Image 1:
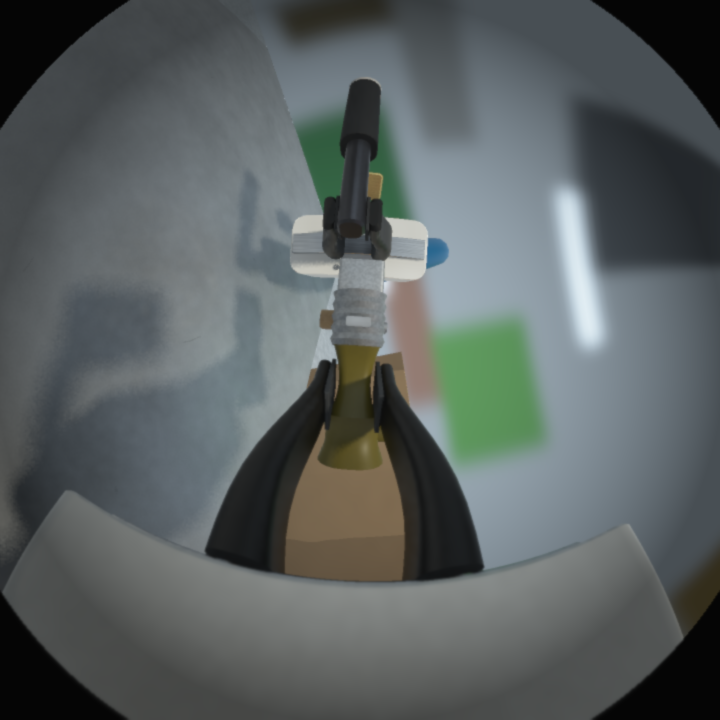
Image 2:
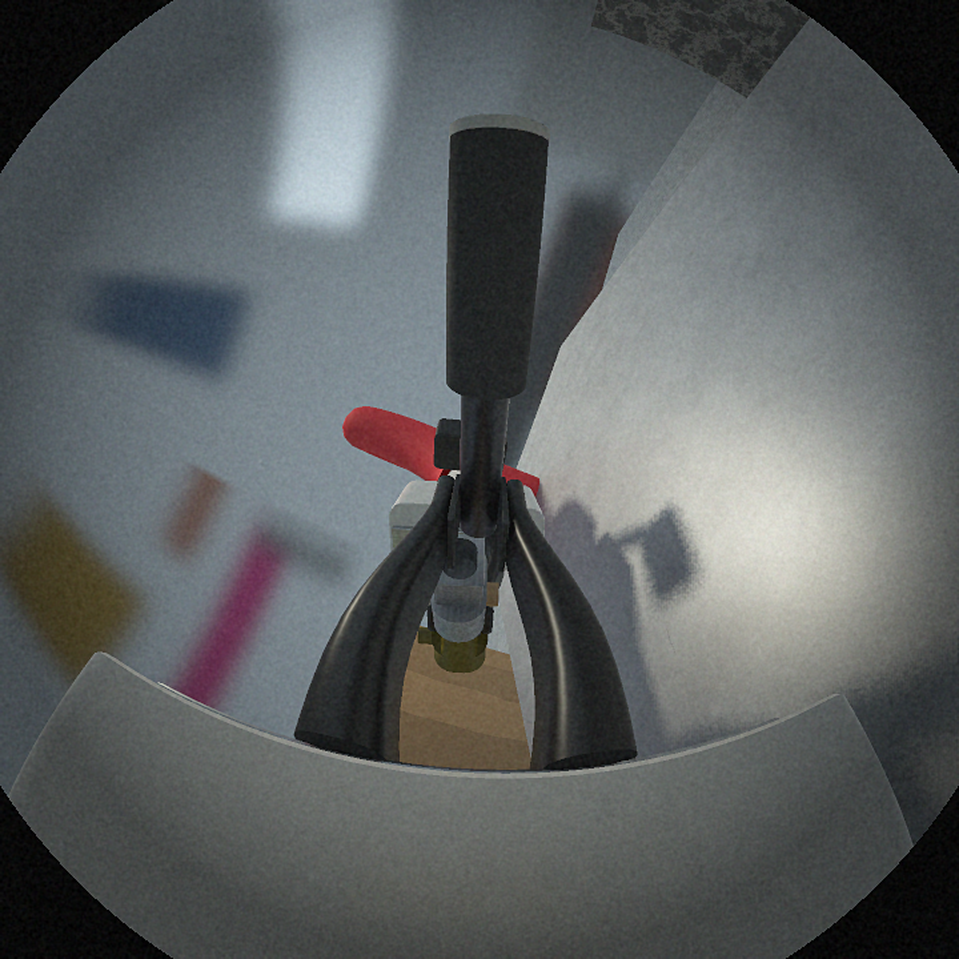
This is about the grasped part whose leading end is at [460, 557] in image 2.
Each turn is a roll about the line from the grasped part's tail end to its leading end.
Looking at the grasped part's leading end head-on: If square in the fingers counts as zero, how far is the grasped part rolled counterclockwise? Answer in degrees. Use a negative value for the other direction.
-0.3
